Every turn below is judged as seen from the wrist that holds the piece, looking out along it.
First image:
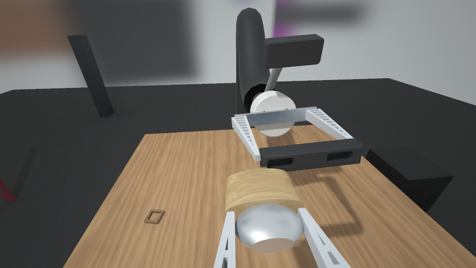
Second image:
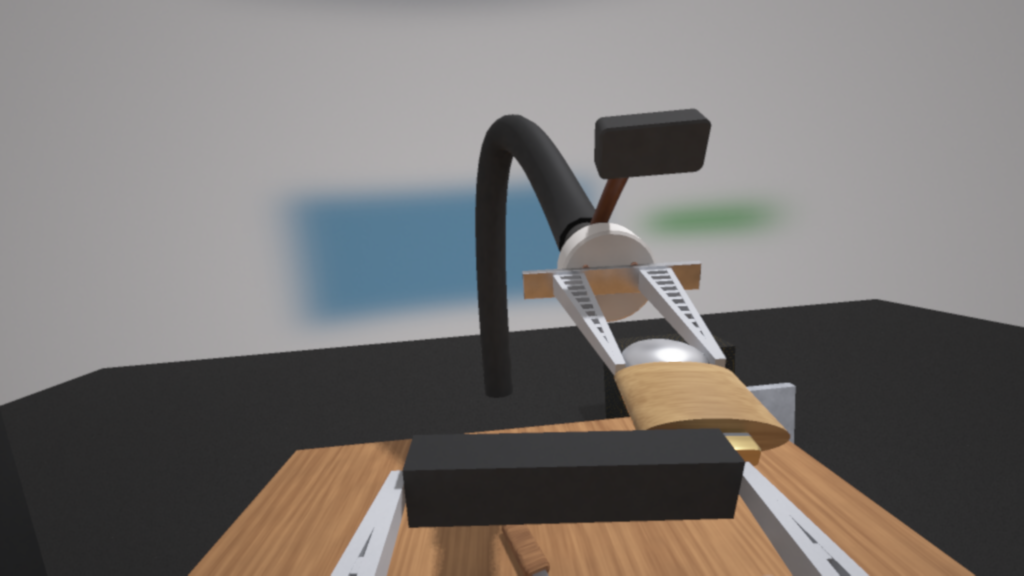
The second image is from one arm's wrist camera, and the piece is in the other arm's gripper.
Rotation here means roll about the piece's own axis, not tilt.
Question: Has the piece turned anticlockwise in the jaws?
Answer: Yes
